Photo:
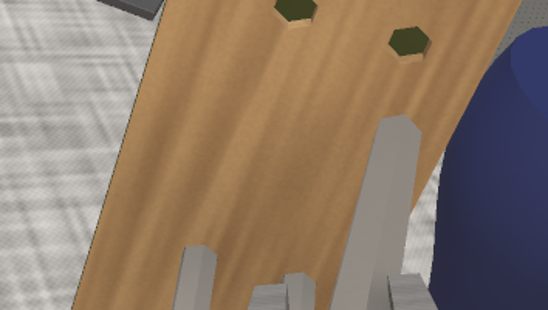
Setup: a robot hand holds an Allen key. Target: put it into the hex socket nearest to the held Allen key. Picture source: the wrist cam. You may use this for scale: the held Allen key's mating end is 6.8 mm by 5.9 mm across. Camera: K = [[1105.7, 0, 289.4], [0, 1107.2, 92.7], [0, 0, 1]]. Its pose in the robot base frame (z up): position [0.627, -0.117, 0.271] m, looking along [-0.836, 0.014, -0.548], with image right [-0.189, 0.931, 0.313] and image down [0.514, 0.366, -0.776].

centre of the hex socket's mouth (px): x=408, y=45
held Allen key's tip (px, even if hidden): x=397, y=135
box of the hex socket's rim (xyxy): [386, 26, 431, 63]
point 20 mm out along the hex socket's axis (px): x=414, y=121
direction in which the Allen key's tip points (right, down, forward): [0.16, -0.30, 0.94]
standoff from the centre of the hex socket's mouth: 23.7 mm
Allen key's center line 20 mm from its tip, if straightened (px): x=402, y=234
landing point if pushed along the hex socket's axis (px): x=392, y=43
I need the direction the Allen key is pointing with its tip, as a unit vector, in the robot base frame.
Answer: [-0.97, 0.05, -0.23]
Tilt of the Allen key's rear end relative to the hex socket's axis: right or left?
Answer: left
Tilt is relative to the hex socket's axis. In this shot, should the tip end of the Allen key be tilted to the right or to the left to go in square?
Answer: It should be tilted to the left.
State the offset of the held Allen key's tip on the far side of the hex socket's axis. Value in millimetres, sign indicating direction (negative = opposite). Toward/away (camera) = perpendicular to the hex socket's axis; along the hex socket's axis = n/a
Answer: -0.5
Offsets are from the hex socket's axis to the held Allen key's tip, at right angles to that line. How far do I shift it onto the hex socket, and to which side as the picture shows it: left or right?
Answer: 2.4 mm to the right
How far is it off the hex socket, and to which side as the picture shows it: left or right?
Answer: 2.4 mm to the left
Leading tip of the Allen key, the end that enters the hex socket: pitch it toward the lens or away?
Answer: Toward the lens
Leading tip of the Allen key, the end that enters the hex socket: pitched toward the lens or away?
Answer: Away
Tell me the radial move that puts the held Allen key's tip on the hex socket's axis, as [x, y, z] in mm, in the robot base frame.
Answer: [-0.4, 2.4, 0.6]
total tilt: 18°
